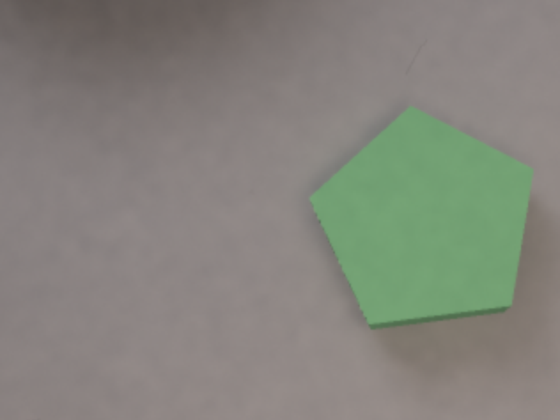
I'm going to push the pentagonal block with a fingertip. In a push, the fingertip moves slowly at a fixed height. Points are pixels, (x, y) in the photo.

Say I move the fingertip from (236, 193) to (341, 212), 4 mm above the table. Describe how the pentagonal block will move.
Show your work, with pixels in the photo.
In the photo, it goes mostly right.
The center of mass is at (425, 225).
The push's line passes through the center of mass.
Pushing right, through the center of mass, slides it with almost no turn.
Answer: It slides along with almost no turn.
